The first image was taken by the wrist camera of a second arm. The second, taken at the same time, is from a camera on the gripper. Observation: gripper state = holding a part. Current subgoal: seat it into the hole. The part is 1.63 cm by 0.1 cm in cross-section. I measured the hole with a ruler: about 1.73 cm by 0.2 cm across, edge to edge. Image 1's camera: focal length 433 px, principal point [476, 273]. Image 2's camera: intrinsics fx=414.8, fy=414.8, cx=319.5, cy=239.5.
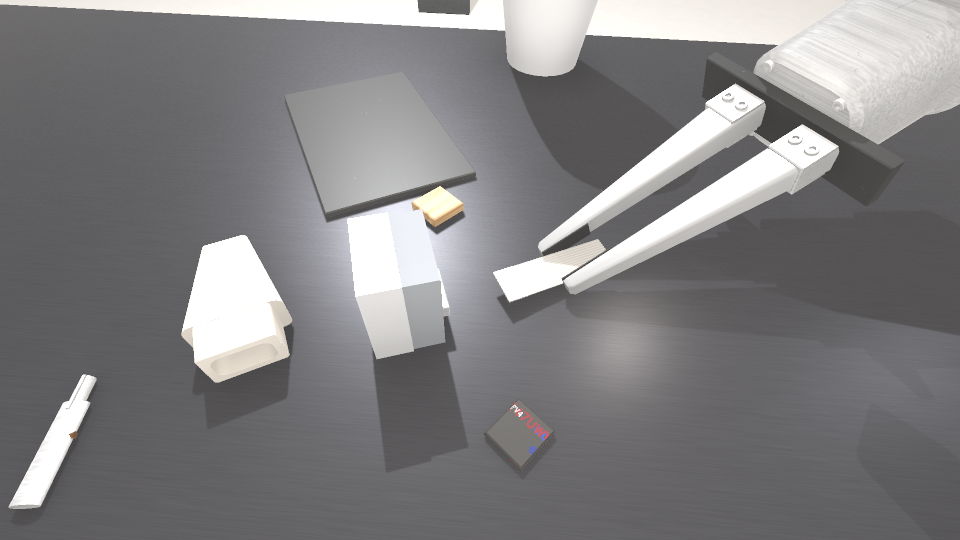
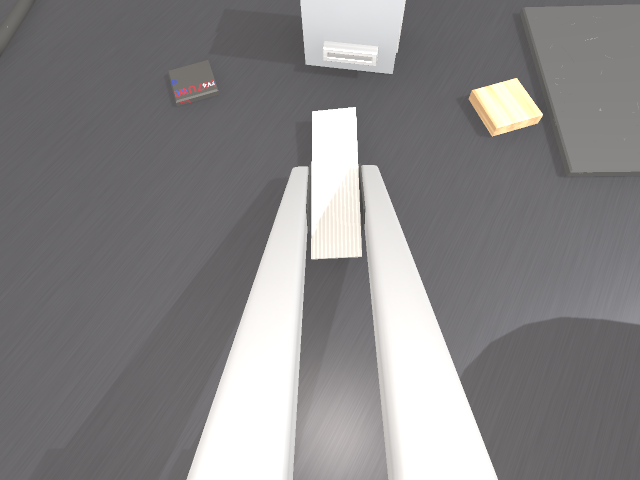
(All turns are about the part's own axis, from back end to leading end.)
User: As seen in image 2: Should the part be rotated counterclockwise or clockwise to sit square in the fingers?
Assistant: Clockwise
